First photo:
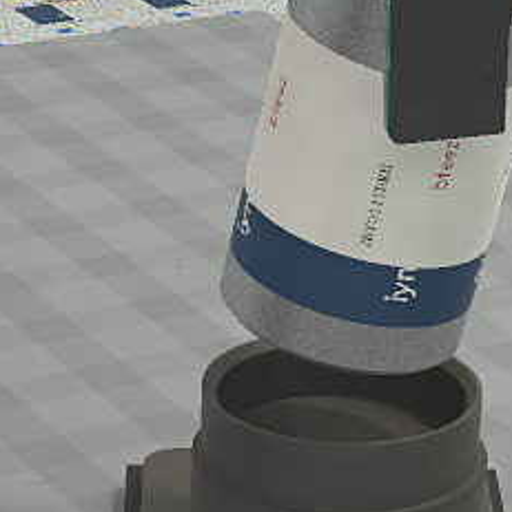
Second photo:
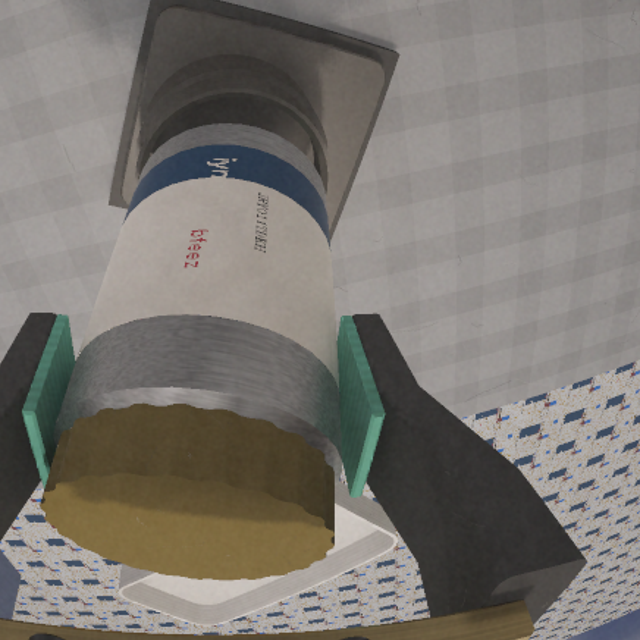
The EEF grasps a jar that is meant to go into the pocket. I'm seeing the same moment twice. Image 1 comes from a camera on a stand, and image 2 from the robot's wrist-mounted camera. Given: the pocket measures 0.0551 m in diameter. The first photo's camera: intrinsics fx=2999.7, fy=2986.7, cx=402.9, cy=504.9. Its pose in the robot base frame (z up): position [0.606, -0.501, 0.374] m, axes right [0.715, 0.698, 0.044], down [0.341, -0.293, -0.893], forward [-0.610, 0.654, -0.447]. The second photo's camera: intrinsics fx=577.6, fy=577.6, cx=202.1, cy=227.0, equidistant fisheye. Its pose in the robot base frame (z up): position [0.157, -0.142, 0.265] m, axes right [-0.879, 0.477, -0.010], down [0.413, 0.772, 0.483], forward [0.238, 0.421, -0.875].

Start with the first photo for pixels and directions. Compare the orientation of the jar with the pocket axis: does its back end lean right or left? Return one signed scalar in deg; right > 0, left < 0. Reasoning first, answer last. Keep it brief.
Leading end at [338, 318]
30 mm back along its center line: [371, 194]
If it were straight, that would be at [343, 188]
The difference has a component of 28.2 px right
At about 4.73 px/mm, that's 28.2 / 4.73 = 6.0 mm
Its back end leans asin(6.0 / 30) = 12° that way, so its leading end points left
Answer: 12

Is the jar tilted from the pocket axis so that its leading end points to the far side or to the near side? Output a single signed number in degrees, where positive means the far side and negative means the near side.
3

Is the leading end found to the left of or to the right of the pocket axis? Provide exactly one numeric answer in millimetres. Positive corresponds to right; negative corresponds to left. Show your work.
Leading end at [338, 318], pocket at [342, 385]
Gap along the axis ≈ 16.8 mm
Pushed straight in, it lands at [336, 388]
Its miss has a component of 6.3 px left
Scale that way ≈ 4.57 px/mm
Offset = 6.3 / 4.57 = 1.4 mm
Answer: -1.4

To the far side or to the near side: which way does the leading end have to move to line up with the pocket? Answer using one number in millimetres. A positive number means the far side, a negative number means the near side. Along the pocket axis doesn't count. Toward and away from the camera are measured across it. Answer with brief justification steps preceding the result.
The first photo: leading end at [338, 318], pocket at [342, 385]
The second photo: leading end at [231, 203], pocket at [234, 184]
Let g be the gap along the axis, d the offset away from the first photo's camera, and s the offset to the right in the first photo
s ≈ -1.4 mm
In the first photo it looks 14.5 mm out along the axis: 0.91 g + 0.41 d = 14.5
In the second photo it looks -1.3 mm across the axis (right is positive): 0.92 d - 0.4 s = -1.3
Solving: g = 16.8 mm, d = -2.0 mm
Answer: 2.0

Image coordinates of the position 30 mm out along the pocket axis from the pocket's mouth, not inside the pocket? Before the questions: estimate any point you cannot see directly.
[347, 258]

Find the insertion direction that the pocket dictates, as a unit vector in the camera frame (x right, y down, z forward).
[-0.04, 0.89, 0.45]

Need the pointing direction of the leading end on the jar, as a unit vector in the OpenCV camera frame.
[-0.24, 0.84, 0.48]

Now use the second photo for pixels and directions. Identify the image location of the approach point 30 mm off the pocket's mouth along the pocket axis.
[238, 232]

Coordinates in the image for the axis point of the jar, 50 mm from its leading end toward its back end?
[213, 339]

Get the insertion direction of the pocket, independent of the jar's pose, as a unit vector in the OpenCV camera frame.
[0.01, -0.48, 0.88]

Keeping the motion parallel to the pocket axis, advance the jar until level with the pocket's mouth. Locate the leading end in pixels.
[229, 179]
